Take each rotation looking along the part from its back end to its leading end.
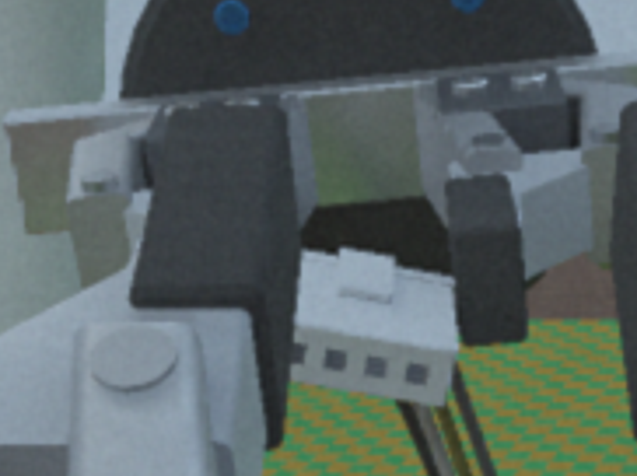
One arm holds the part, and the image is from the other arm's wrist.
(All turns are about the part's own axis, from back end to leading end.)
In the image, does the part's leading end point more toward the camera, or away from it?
Toward
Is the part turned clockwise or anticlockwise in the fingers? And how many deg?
17 deg anticlockwise
